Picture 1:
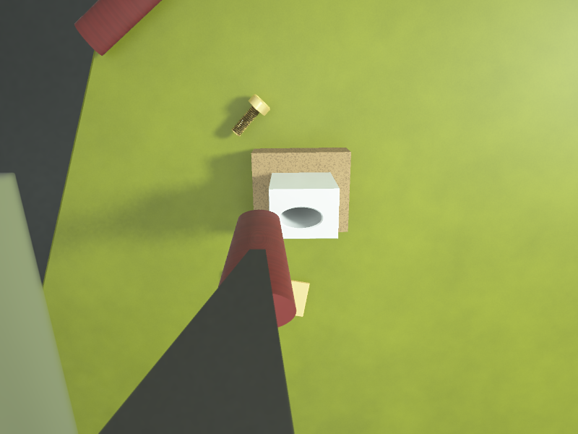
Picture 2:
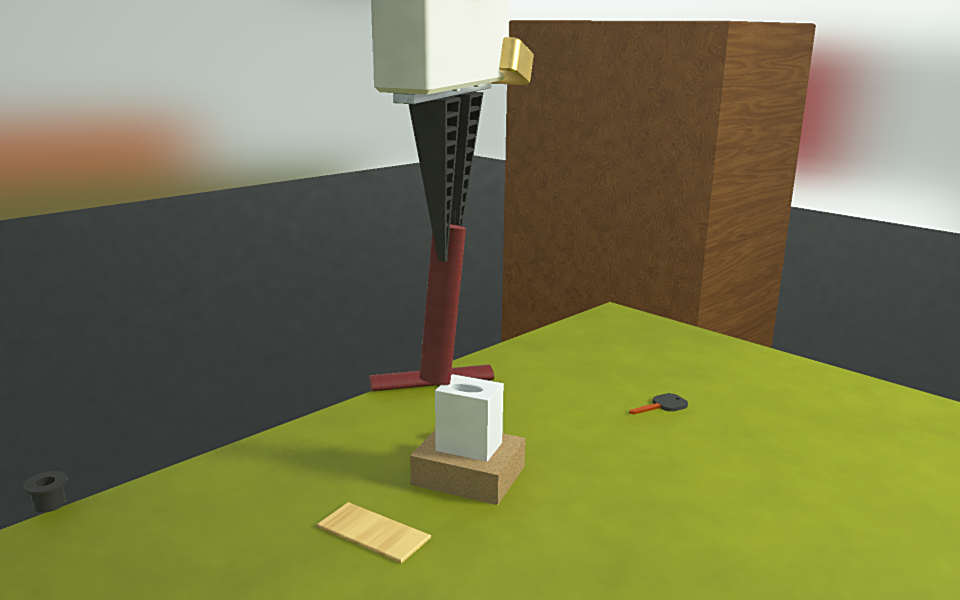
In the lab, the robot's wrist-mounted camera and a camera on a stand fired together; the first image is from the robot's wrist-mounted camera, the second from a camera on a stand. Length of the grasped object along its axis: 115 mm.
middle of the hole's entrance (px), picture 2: (465, 387)
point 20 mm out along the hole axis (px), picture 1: (301, 229)
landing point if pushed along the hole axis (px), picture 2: (434, 382)
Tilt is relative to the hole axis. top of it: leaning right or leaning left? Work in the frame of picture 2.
right
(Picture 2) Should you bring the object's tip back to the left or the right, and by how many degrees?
The right, 5.3°
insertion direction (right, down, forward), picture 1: [0.00, -0.31, 0.95]
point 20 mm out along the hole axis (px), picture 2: (466, 361)
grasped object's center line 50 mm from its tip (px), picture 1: (257, 245)
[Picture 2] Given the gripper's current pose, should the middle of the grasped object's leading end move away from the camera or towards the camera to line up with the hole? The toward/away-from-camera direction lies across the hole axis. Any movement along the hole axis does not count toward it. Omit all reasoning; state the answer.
towards
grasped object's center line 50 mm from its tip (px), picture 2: (440, 315)
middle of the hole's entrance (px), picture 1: (300, 218)
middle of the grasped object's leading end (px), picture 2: (434, 380)
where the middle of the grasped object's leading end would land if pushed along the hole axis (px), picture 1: (259, 219)
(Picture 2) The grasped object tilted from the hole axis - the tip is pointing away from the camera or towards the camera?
towards
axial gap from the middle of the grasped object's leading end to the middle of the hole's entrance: 1.1 mm
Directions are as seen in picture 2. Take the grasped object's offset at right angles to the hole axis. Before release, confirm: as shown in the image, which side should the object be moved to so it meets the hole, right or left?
Right
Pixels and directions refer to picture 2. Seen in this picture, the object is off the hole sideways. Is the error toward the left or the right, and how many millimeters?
Toward the left, 22.6 mm
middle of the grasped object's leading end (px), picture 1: (258, 219)
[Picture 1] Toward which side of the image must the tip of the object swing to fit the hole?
Right
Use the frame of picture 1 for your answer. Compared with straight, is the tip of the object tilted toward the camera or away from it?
The tip is tilted 5.2° away from the camera.
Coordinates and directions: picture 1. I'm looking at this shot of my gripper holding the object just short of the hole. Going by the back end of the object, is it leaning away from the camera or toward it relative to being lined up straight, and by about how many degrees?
Toward the camera, 5.2°
